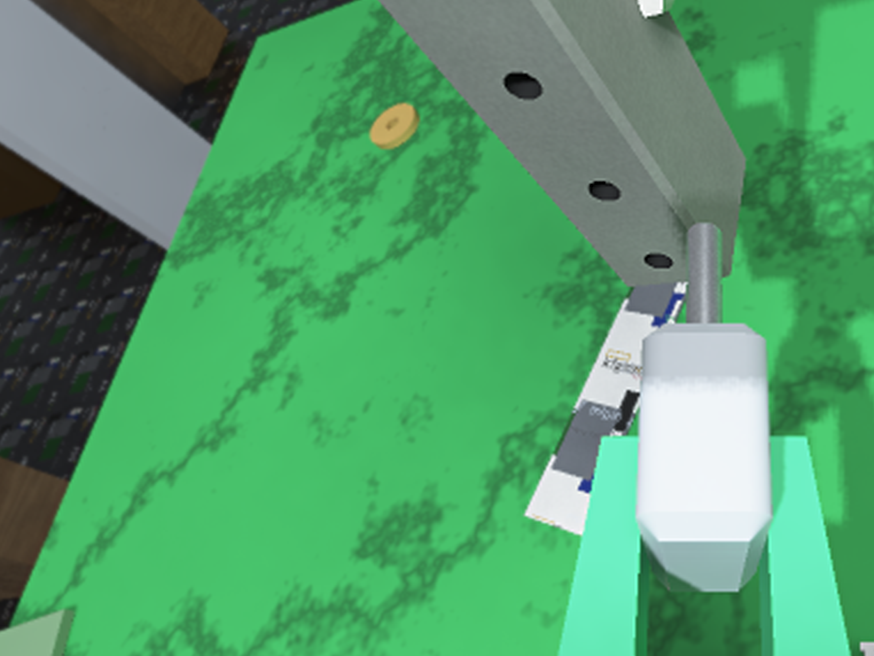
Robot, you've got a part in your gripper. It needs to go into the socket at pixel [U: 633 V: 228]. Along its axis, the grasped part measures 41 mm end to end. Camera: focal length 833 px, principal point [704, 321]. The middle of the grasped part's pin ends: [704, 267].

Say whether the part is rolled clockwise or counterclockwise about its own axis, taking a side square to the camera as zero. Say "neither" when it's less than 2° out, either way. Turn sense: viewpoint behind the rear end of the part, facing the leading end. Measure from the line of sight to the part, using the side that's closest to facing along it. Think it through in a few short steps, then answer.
Across its leading end, its midline runs from [689, 267] to [719, 267]
Square to the camera, that would run from [689, 267] to [719, 267]
So it's rolled about 0°
Answer: neither
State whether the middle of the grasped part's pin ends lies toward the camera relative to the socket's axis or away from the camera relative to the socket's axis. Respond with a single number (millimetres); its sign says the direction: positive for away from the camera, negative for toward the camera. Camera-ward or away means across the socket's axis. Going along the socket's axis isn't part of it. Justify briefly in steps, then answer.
Leading end at [704, 267], socket at [633, 228]
Gap along the axis ≈ 10.1 mm
Pushed straight in, it lands at [713, 207]
Its miss has a component of 35.2 px toward the camera
Scale that way ≈ 3.77 px/mm
Offset = 35.2 / 3.77 = 9.3 mm
Answer: -9.3
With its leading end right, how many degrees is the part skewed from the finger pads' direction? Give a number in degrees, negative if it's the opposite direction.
0
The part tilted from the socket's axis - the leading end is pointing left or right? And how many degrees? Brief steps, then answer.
Leading end at [704, 267]
30 mm back along its center line: [704, 479]
If it were straight, that would be at [672, 476]
The difference has a component of 31.9 px right
At about 8.18 px/mm, that's 31.9 / 8.18 = 3.9 mm
Its rear end leans asin(3.9 / 30) = 7° that way, so its leading end points left
Answer: left, 7°
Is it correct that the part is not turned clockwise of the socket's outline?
No
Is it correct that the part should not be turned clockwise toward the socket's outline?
Yes
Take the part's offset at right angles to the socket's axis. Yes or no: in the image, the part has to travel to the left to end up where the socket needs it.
Yes
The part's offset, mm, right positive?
11.1 mm
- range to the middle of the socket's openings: 12.9 cm
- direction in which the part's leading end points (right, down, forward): [0.00, -0.89, 0.45]
